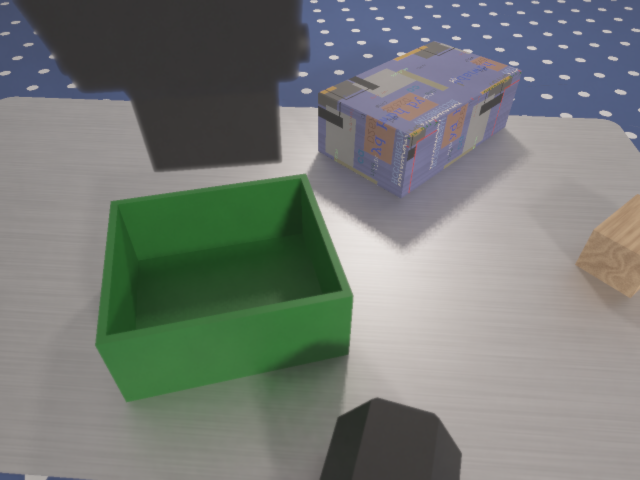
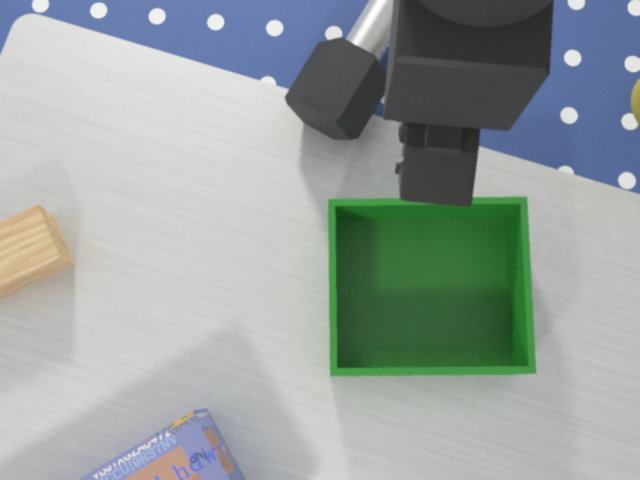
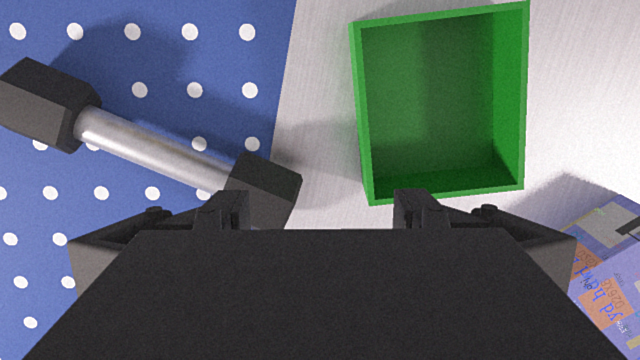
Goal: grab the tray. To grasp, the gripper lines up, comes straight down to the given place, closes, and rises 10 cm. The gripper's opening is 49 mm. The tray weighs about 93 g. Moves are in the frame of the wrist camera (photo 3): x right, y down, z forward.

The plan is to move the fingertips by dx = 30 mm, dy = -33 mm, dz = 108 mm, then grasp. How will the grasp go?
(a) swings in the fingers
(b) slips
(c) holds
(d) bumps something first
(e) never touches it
e
